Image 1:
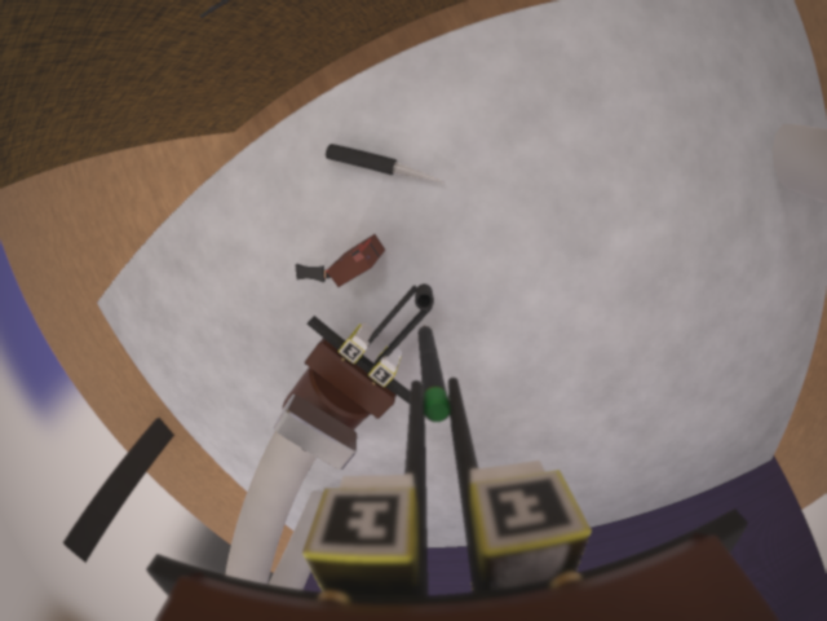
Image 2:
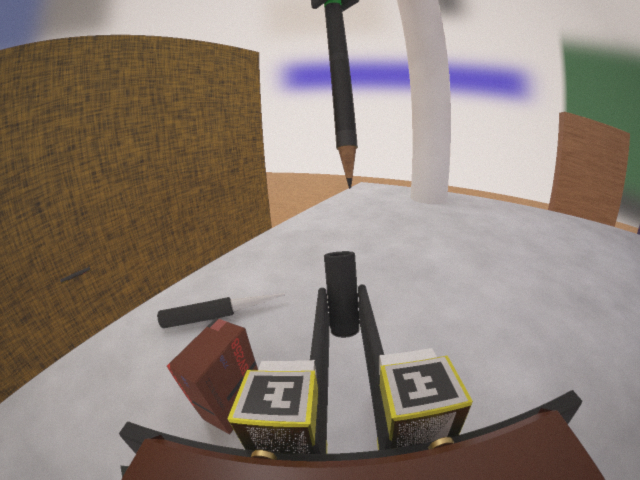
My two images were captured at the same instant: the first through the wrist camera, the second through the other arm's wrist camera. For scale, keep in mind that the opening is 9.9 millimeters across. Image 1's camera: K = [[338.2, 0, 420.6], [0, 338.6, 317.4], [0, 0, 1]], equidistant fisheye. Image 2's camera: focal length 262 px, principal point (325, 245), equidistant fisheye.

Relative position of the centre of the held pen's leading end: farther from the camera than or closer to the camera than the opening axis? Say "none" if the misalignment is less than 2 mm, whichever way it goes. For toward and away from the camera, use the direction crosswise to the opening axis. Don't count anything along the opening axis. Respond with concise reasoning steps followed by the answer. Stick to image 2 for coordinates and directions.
Leading end at (350, 188), opening at (339, 253)
Gap along the axis ≈ 28.4 mm
Pushed straight in, it lands at (355, 255)
Its miss has a component of 3.0 px closer to the camera
Scale that way ≈ 0.36 px/mm
Offset = 3.0 / 0.36 = 8.3 mm
=> Closer
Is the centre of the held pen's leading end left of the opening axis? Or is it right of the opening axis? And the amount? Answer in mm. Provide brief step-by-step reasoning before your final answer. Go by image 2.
Leading end at (350, 188), opening at (339, 253)
Gap along the axis ≈ 28.4 mm
Pushed straight in, it lands at (355, 255)
Its miss has a component of 15.9 px right
Scale that way ≈ 2.25 px/mm
Offset = 15.9 / 2.25 = 7.1 mm
=> Right, 7.1 mm
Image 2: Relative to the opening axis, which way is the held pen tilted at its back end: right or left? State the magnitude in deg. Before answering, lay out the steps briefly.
Leading end at (350, 188)
50 mm back along its center line: (341, 83)
If it were straight, that would be at (338, 82)
The difference has a component of 2.6 px right
At about 2.21 px/mm, that's 2.6 / 2.21 = 1.2 mm
Its back end leans asin(1.2 / 50) = 1° that way, so its leading end points left
=> Right, 1 degree
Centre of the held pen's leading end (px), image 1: (424, 325)
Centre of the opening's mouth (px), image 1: (424, 300)
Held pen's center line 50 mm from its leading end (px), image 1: (428, 350)
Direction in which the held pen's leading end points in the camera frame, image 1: [-0.03, -0.24, 0.97]
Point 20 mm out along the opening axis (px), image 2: (335, 210)
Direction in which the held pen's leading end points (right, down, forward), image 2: [0.06, 0.99, 0.10]
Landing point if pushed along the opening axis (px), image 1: (423, 315)
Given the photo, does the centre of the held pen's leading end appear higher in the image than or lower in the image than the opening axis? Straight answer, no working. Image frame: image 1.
Lower
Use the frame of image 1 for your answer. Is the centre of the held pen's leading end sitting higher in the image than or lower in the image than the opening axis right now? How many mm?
Lower, 10.8 mm
